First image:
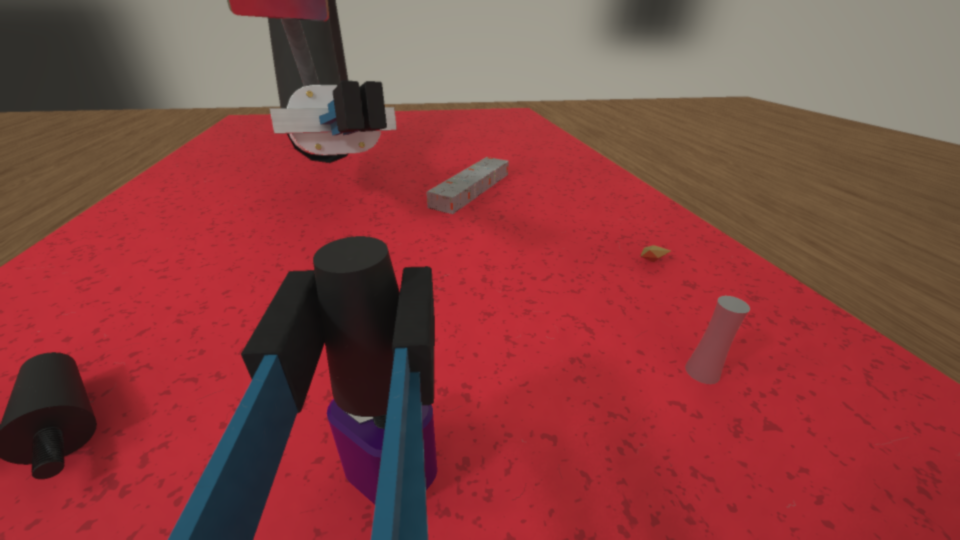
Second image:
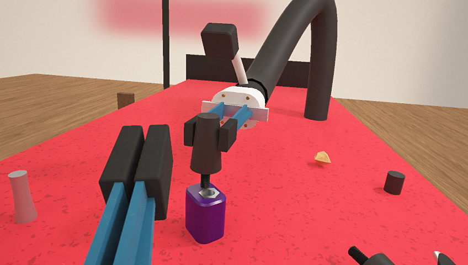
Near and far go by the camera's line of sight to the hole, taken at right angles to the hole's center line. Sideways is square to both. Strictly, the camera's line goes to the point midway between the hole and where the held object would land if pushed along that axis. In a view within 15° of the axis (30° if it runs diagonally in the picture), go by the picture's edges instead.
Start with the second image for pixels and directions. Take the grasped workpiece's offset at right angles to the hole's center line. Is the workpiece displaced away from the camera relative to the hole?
Yes
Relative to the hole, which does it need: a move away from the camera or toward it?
toward
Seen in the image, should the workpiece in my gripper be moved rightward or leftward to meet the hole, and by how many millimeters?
Rightward, 4.9 mm
